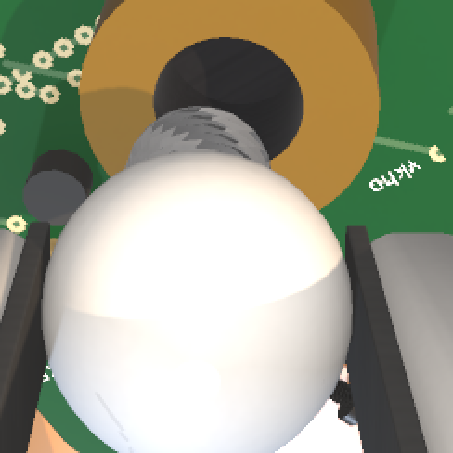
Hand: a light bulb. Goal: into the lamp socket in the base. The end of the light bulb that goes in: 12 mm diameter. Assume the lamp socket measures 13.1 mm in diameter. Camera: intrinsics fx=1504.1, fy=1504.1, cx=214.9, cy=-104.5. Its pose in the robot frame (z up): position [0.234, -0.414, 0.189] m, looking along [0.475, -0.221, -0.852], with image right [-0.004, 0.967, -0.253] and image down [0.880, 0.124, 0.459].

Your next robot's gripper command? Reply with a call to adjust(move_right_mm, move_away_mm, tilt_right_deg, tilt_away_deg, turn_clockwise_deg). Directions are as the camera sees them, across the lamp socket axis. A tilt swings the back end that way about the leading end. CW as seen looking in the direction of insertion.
adjust(1.5, -0.9, -3, 12, 0)
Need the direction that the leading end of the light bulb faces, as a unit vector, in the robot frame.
[0.32, -0.25, -0.91]
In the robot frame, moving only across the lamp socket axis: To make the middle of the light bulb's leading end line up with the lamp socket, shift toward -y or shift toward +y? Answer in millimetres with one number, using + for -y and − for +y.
-1.6
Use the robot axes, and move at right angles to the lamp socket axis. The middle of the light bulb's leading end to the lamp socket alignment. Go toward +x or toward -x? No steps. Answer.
-x
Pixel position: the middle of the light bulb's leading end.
(198, 173)
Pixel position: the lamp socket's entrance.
(228, 105)
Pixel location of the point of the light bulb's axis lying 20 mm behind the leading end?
(197, 276)
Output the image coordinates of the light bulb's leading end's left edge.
(128, 163)
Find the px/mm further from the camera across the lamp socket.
10.1
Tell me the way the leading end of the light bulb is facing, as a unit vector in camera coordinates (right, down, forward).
[-0.01, -0.17, 0.99]
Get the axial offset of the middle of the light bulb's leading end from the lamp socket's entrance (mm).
10.2
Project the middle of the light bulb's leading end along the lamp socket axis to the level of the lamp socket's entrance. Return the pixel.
(209, 110)
